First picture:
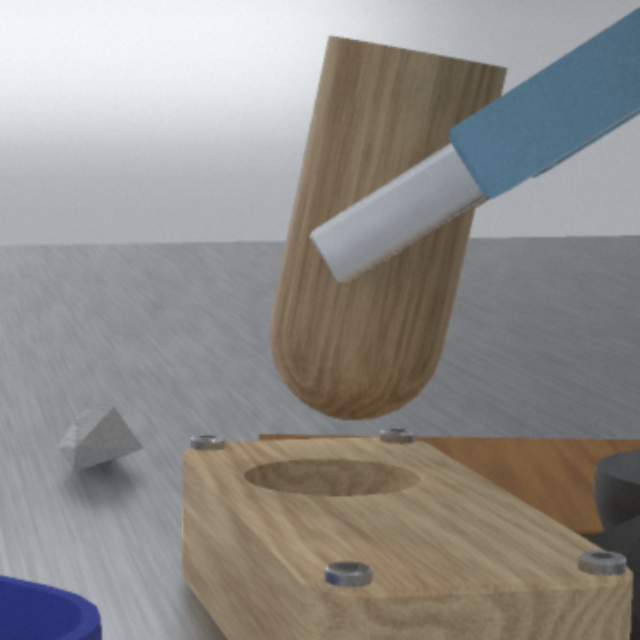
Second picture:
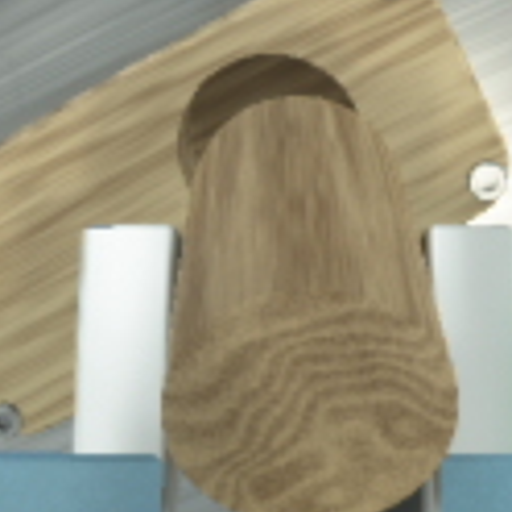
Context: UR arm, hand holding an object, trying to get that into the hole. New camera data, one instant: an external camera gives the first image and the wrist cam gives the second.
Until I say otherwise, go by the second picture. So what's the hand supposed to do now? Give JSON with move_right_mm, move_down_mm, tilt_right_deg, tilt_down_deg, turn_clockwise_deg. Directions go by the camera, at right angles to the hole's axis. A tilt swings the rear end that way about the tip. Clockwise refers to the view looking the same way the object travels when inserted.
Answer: {"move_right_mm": -3.9, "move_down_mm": -0.1, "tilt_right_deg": -2, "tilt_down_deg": -11, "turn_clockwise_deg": 0}
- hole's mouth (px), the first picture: (331, 476)
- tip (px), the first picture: (338, 415)
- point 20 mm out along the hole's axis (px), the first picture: (333, 359)
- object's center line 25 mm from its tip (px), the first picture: (369, 271)
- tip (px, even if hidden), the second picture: (294, 161)
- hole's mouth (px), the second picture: (270, 147)
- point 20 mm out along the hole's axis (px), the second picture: (266, 177)
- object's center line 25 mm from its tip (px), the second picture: (299, 241)
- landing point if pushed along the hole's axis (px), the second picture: (295, 148)
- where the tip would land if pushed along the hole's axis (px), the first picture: (337, 472)
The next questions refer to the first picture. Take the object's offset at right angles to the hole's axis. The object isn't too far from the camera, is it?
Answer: Yes, it is.
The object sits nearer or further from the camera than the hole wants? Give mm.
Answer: Further, 3.8 mm.
